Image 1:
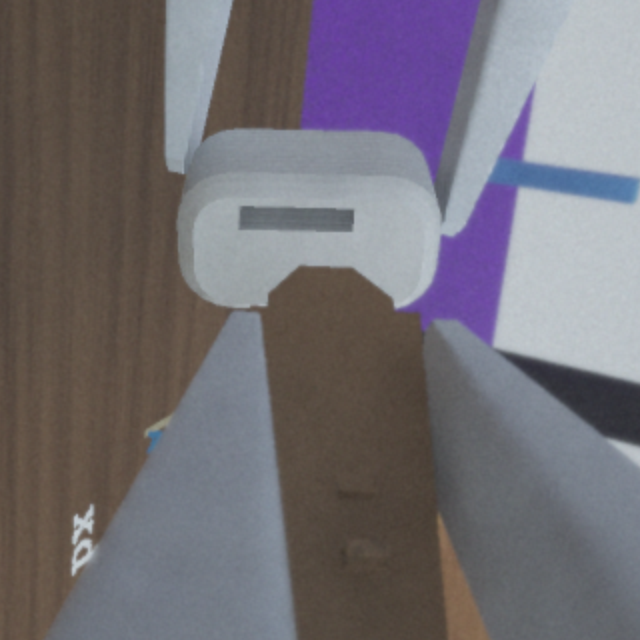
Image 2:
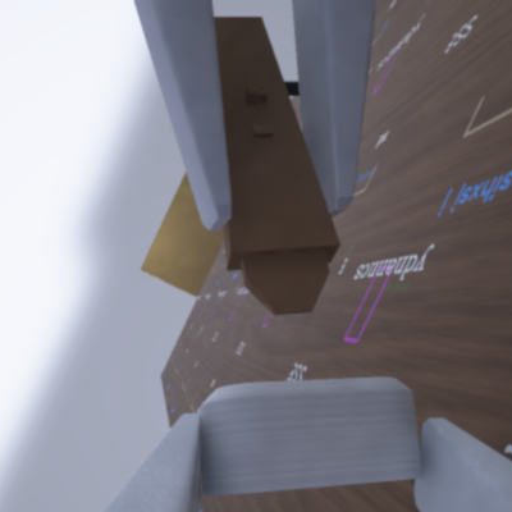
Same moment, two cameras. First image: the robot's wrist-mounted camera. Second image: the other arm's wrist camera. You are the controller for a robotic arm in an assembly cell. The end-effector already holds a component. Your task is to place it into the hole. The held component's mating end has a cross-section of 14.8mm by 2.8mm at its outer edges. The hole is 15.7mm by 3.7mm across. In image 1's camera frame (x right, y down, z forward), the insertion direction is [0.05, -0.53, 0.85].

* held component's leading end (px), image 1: [325, 270]
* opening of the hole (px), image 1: [295, 219]
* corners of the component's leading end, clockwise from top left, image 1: [299, 265], [352, 267], [351, 275], [298, 272]
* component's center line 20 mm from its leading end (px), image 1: [338, 390]
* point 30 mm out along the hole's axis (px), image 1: [295, 355]
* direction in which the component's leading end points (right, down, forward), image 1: [0.00, -0.64, 0.77]
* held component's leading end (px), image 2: [293, 312]
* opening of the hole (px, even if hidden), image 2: [322, 382]
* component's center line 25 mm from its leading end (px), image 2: [268, 187]
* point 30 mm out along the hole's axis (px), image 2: [305, 216]
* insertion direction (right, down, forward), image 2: [0.08, 0.98, -0.16]
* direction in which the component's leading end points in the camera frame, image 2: [0.16, 0.95, -0.28]
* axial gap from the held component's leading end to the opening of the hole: 12.4 mm
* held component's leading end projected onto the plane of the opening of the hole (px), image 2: [300, 383]
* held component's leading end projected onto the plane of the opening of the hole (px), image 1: [323, 221]
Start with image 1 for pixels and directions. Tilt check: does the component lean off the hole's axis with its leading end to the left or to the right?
left
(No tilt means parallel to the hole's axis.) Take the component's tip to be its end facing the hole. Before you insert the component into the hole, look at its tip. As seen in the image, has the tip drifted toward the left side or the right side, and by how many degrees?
The left side, 3 degrees
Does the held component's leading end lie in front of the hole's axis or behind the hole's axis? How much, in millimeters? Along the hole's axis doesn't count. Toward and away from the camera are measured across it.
behind, 0.4 mm
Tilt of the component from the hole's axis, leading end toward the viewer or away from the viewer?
toward
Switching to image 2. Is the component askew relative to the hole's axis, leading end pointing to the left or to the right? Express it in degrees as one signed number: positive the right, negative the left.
5
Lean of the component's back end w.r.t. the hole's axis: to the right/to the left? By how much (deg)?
left, 5°
